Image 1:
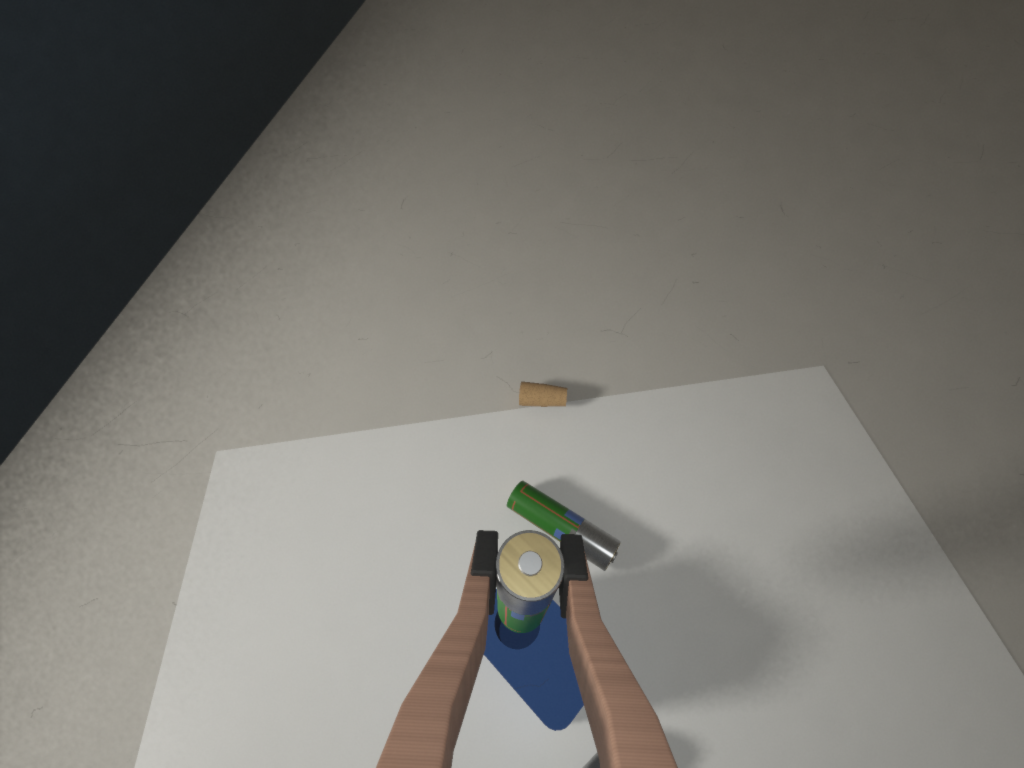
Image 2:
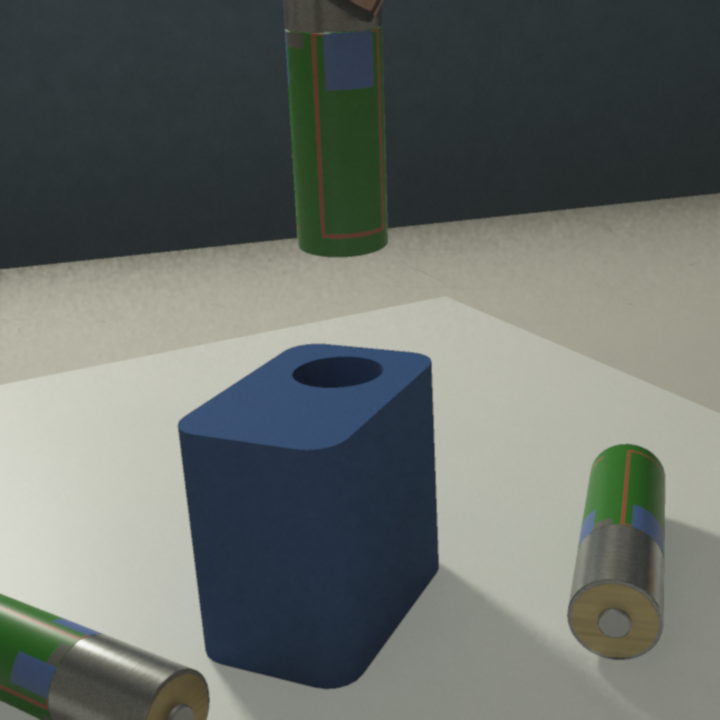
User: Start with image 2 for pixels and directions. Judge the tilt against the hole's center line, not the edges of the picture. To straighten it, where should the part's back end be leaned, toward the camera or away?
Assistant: It should be leaned away from the camera.

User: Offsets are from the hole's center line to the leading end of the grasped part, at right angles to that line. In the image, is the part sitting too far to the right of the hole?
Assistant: Yes

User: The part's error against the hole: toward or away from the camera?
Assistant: Toward

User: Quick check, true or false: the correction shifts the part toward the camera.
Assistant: False

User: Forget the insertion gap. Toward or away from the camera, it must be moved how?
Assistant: Away from the camera
